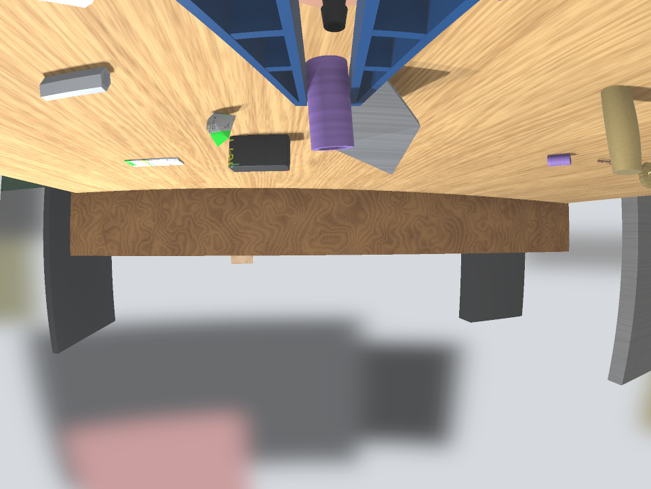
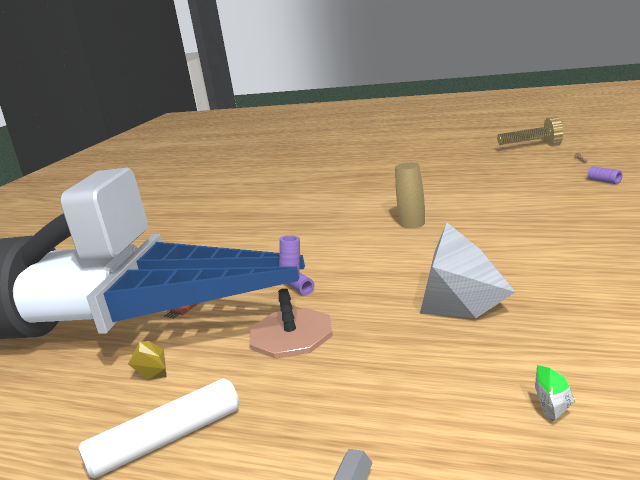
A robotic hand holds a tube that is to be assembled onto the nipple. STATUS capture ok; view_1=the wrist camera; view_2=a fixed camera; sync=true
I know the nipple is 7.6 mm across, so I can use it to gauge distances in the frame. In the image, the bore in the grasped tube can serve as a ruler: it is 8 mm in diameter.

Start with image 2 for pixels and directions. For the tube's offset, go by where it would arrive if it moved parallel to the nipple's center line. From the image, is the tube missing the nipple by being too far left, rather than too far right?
No
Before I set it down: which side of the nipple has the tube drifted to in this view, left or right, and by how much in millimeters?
Right, 4.7 millimeters
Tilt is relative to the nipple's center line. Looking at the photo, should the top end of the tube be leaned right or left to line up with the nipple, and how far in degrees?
Left, 10°
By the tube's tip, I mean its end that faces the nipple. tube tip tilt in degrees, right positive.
-10
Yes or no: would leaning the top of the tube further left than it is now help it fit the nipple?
yes
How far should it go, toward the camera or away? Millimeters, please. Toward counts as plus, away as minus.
-4.0 mm
